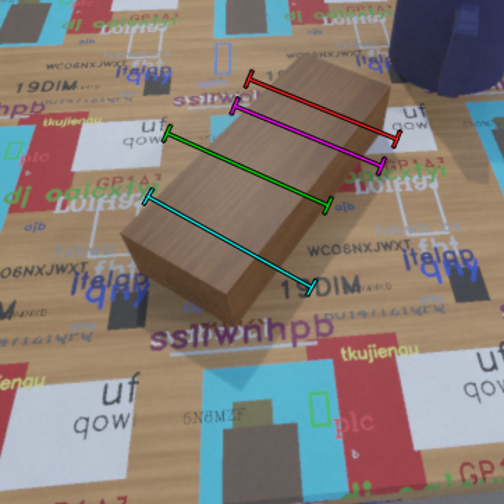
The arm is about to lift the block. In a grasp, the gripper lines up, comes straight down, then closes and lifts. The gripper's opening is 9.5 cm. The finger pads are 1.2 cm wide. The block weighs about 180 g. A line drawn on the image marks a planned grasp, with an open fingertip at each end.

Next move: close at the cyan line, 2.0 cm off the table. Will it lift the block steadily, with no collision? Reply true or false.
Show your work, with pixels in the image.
Open fingertips: (148, 196) and (311, 287)
Way in: clear.
The fingers overlap it by 1.3 cm from their tips.
Width at the pads: 5.7 cm
Once gripped, the pads press on it head-on.
Weight: about 180 g
Center of mass: (273, 172), 4.9 cm horizontally from the middle of where it's gripped
The pads can hold that.
Answer: true
